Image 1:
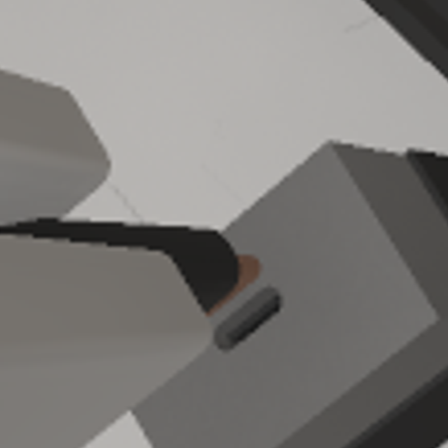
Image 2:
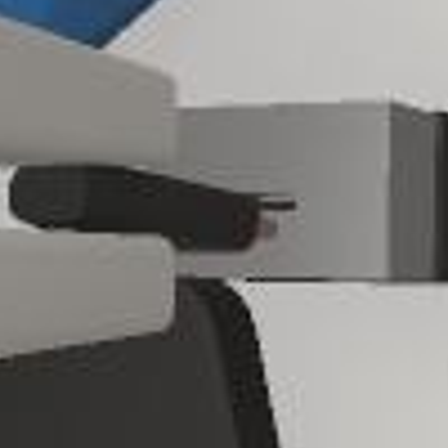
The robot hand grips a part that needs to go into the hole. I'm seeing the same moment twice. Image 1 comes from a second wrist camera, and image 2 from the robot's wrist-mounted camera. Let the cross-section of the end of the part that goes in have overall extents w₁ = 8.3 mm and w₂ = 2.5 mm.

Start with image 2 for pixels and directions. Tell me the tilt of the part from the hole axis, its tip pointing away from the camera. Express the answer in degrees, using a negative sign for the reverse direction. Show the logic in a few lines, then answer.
If it were straight, the part would be seen about 29° from end-on
It's seen about 32° from end-on
Its back end leans 32 - 29 = 3° away from the camera, so its tip points toward the camera
Final answer: -3
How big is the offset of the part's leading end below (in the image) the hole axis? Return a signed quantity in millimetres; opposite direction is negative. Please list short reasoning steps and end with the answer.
Tip at (247, 229), hole at (262, 204)
Gap along the axis ≈ 1.7 mm
Pushed straight in, it lands at (254, 230)
Its miss has a component of 26.8 px down in the image
Scale that way ≈ 8.72 px/mm
Offset = 26.8 / 8.72 = 3.1 mm
Final answer: 3.1
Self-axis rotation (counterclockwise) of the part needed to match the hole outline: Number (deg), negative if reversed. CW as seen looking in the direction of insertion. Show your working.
Across its tip, its midline runs from (247, 240) to (248, 219)
Matched to the hole, that would run from (247, 240) to (248, 219)
So it's rolled about 0°
Final answer: 0
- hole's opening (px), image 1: (247, 318)
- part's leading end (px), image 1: (227, 286)
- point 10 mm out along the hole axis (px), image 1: (181, 318)
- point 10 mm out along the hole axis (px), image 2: (219, 199)
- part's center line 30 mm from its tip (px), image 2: (88, 200)
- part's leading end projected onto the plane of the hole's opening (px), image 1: (238, 287)
